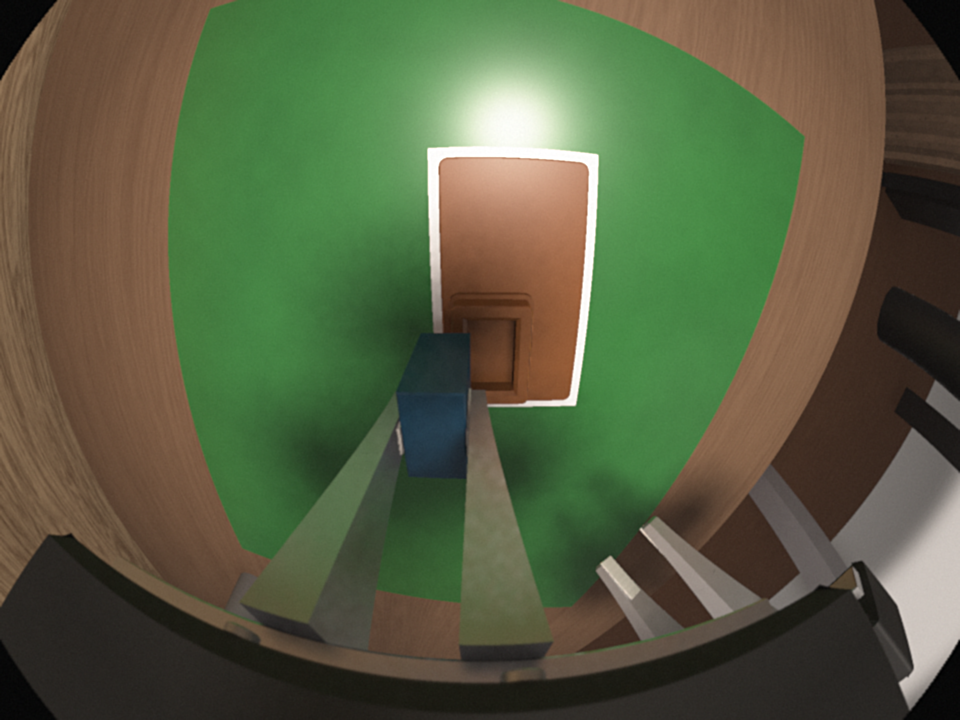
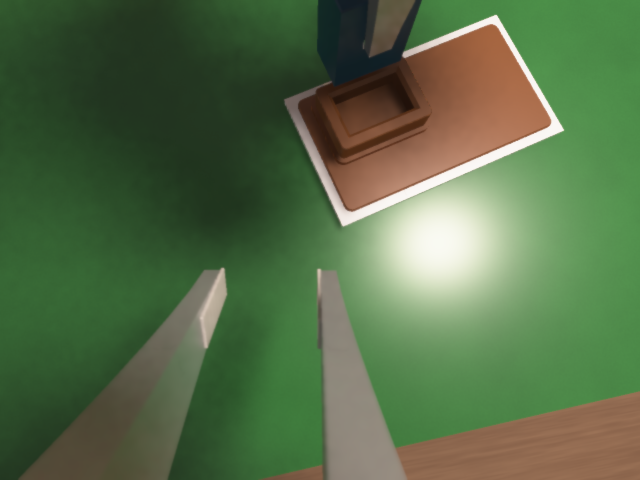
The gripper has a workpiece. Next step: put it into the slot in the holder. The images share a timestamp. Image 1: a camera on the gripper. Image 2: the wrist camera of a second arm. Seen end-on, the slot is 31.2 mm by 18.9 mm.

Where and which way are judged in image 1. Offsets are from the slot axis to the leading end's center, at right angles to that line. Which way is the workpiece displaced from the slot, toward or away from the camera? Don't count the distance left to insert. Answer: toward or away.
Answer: away
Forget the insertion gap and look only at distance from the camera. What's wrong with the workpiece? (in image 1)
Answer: Too far from the camera.
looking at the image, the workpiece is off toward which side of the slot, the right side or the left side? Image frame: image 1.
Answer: the left side
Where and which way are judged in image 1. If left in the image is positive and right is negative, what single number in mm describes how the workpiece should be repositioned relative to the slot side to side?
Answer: -17 mm
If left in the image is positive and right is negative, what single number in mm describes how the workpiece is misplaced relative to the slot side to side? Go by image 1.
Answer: +17 mm
